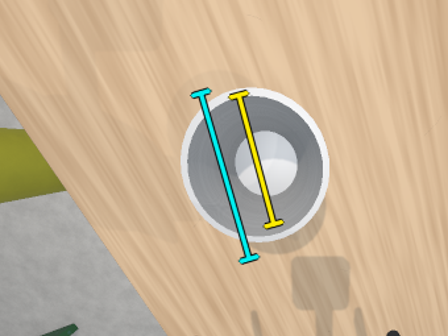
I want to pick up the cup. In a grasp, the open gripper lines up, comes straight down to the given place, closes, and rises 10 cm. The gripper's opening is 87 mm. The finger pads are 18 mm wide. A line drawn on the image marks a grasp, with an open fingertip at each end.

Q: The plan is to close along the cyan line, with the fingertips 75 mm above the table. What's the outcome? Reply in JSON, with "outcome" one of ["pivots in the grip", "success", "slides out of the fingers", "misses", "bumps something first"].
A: {"outcome": "misses"}
